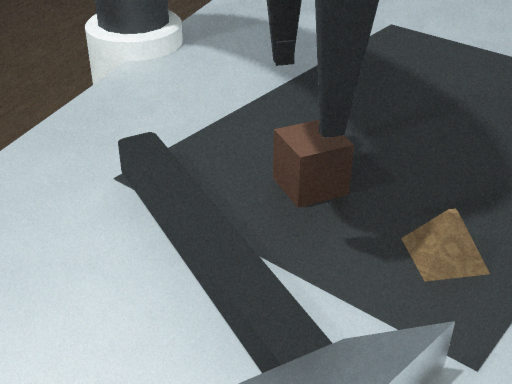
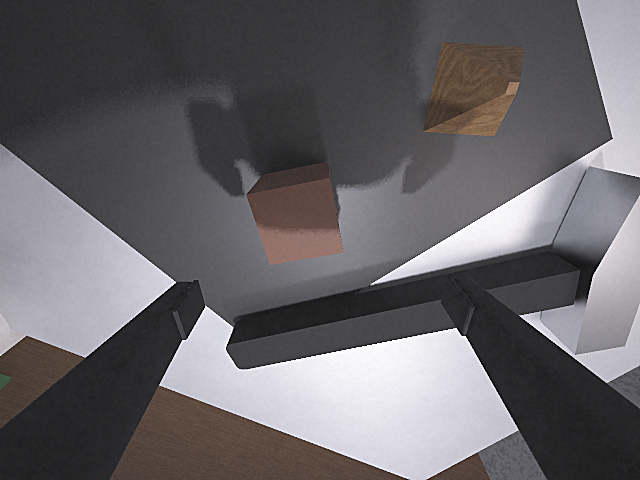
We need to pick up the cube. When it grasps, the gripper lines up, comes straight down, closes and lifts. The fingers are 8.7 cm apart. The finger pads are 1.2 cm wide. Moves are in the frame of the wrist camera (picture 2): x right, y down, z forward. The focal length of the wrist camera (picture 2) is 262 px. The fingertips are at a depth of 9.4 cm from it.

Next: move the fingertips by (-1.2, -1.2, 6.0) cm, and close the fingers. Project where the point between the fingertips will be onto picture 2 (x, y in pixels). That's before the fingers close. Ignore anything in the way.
(300, 250)

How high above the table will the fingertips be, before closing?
1.4 cm

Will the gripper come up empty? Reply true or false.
true

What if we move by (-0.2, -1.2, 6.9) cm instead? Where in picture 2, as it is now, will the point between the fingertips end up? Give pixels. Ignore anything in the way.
(317, 249)

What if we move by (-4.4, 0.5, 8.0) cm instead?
(255, 275)

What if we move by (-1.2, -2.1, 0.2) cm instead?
(289, 232)

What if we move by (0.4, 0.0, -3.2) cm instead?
(342, 317)

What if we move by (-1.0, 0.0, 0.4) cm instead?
(297, 289)

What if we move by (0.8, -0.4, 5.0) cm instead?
(336, 266)

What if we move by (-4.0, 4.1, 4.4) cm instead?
(246, 352)
